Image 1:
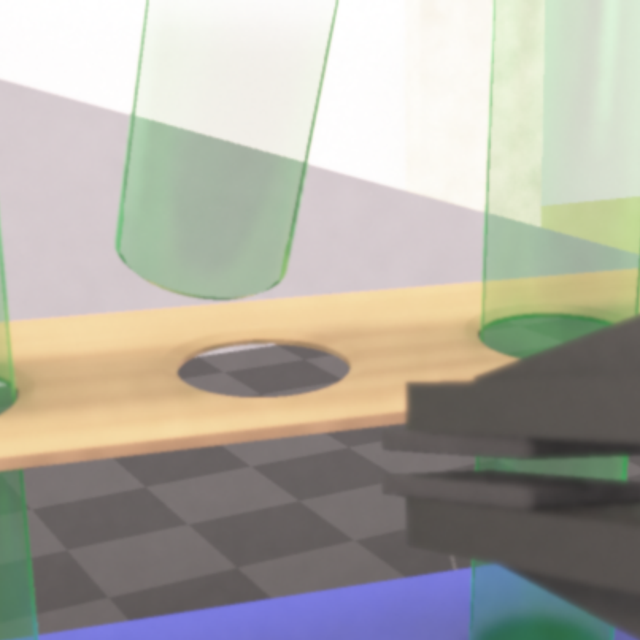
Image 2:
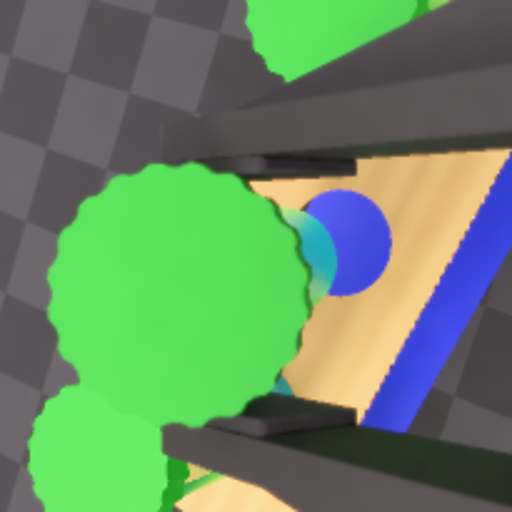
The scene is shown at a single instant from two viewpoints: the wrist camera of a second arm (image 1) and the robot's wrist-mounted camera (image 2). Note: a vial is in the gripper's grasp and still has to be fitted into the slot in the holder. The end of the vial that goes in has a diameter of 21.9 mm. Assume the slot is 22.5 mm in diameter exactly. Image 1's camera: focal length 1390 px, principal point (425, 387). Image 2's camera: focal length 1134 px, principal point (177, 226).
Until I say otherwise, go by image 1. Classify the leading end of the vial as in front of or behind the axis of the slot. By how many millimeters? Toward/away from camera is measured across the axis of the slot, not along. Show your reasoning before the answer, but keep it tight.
Image 1: tip at (201, 260), slot at (263, 361)
Image 2: tip at (282, 261), slot at (338, 242)
Let g be the gap along the axis, d the offset away from image 1's camera, and s the offset to the right in image 1
s ≈ -7.6 mm
In image 1 it looks 13.1 mm out along the axis: 0.94 g + 0.34 d + 0.01 s = 13.1
In image 2 it looks 3.7 mm across the axis (down is positive): -0.66 d - 0.75 s = 3.7
Solving: g = 12.9 mm, d = 3.0 mm
=> Behind, 3.0 mm
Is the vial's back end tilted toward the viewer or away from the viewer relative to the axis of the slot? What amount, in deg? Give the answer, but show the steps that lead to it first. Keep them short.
If it were straight, the vial would be seen about 74° from end-on
It's seen about 62° from end-on
Its back end leans 74 - 62 = 12° toward the viewer, so its tip points away from the viewer
=> Toward, 12°
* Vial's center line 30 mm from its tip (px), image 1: (237, 35)
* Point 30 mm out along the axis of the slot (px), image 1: (258, 129)
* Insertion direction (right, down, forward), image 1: [-0.02, 0.93, 0.35]
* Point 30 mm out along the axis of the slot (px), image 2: (284, 242)
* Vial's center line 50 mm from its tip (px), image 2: (251, 270)
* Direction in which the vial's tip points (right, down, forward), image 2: [0.19, 0.00, 0.98]
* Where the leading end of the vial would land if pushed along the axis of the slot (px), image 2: (305, 260)
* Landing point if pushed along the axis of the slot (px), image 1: (204, 354)
